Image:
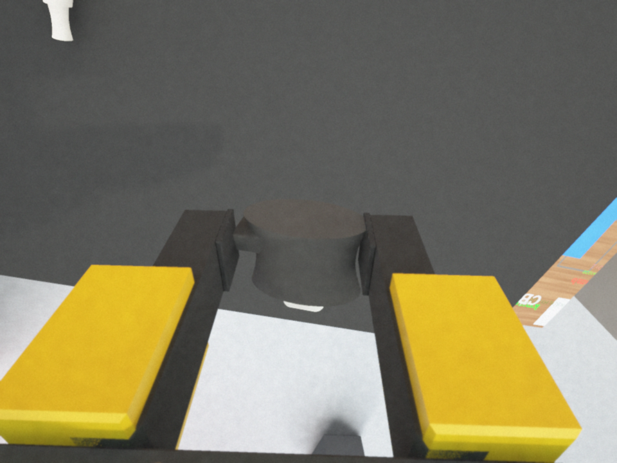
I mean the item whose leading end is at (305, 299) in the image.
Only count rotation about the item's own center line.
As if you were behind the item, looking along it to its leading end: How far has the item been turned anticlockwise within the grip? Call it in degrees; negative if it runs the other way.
-12
